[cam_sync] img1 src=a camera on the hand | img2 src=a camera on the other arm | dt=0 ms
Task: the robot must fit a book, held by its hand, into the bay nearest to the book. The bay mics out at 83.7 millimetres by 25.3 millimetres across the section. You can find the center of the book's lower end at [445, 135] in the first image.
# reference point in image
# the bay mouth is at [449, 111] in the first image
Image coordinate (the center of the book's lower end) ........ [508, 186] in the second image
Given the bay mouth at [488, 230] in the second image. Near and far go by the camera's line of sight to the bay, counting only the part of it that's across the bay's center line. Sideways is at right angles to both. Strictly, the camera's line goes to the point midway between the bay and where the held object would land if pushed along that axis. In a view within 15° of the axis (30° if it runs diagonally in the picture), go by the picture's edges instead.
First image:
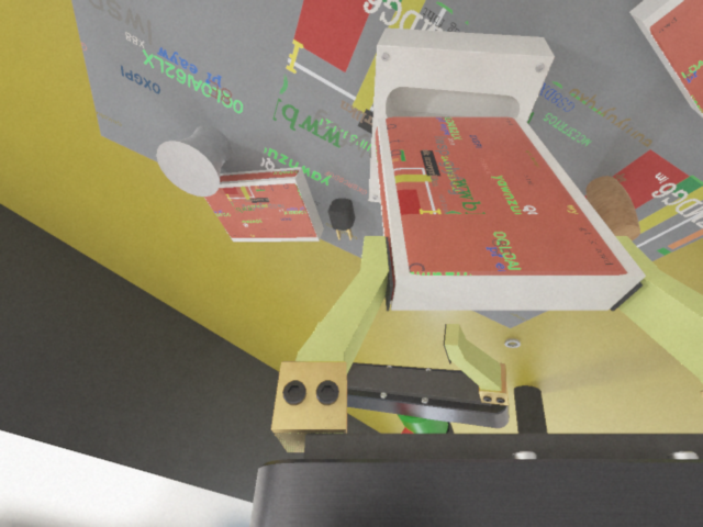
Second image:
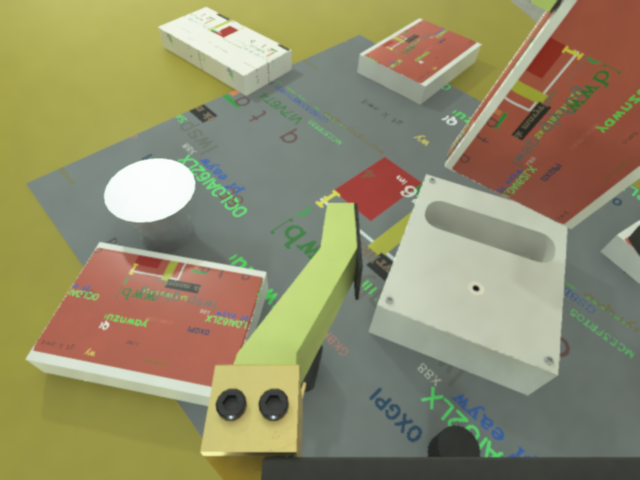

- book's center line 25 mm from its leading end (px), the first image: [454, 159]
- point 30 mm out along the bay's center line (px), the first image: [448, 134]
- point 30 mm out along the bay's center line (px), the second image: [507, 198]
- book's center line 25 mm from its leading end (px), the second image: [537, 156]
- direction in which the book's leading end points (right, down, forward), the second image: [-0.24, 0.53, 0.81]
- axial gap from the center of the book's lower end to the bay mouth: 37.3 mm
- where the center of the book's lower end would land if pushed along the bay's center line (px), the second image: [485, 226]
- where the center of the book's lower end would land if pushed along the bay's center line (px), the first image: [446, 106]

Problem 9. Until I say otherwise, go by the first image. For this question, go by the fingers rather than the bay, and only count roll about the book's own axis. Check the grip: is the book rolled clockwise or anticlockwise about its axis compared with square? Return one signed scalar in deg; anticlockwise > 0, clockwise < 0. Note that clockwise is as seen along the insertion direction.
0

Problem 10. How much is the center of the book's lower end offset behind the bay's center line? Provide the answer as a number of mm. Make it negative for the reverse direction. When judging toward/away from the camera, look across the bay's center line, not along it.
-3.1

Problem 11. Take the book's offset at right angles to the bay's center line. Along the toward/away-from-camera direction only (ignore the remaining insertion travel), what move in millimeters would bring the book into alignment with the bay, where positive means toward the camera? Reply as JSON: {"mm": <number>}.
{"mm": -3.1}

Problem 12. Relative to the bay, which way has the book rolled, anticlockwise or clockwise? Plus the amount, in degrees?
0 deg

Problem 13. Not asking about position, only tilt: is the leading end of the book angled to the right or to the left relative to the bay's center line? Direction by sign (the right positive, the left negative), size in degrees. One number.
-12

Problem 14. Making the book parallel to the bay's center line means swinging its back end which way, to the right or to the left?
left

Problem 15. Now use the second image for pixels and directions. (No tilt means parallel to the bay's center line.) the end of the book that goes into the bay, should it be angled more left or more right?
right

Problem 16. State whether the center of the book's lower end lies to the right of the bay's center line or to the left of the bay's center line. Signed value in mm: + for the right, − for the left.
-2.9

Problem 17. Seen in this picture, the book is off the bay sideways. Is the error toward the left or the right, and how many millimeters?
Toward the left, 2.9 mm
